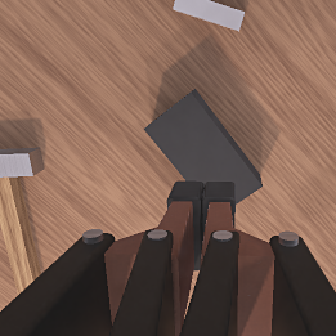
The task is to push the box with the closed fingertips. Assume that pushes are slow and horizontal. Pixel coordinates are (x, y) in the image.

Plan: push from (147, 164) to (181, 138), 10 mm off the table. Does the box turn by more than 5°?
Yes
